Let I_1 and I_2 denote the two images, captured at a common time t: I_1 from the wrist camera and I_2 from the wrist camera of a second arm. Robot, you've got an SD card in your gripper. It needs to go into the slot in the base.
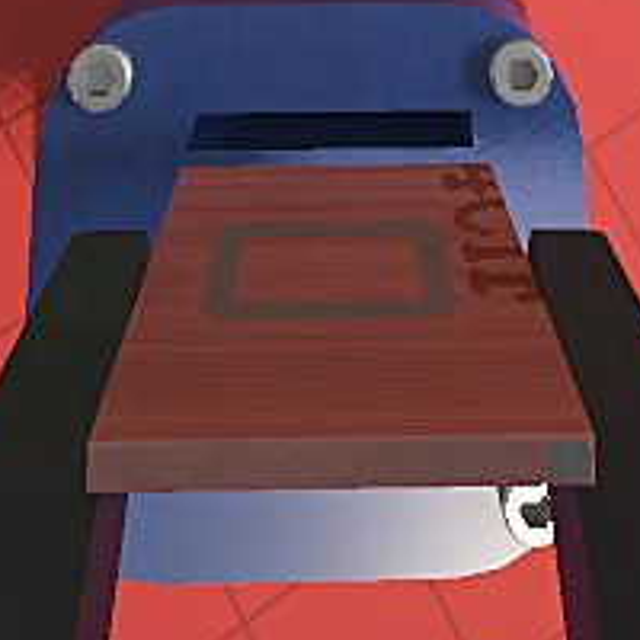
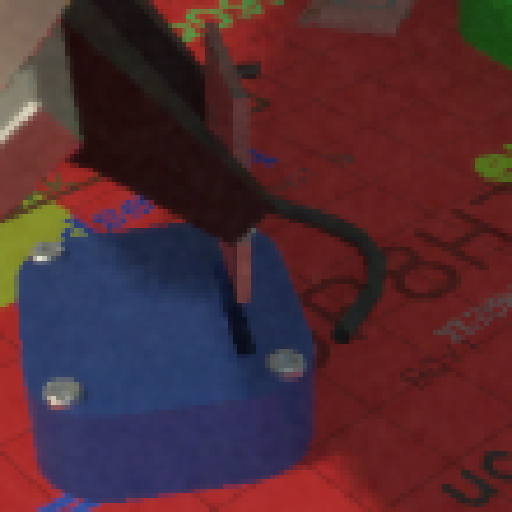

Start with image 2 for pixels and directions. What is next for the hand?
It's lined up and straight, so slide it straight in.
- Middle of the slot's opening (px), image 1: (330, 130)
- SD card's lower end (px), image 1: (336, 178)
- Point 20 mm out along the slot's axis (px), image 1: (332, 242)
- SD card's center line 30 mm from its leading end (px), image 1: (341, 437)
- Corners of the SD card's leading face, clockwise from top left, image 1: (182, 165), (489, 162), (490, 192), (181, 195)
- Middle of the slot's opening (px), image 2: (232, 306)
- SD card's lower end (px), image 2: (230, 256)
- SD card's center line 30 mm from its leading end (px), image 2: (224, 72)
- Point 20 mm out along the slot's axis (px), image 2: (229, 194)
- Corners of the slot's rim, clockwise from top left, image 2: (210, 263), (228, 260), (257, 353), (237, 356)
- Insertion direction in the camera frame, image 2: [0.04, 0.80, 0.59]
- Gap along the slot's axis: 9.5 mm
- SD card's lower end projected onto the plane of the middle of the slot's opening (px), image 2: (232, 307)
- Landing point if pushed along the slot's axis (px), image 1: (334, 132)
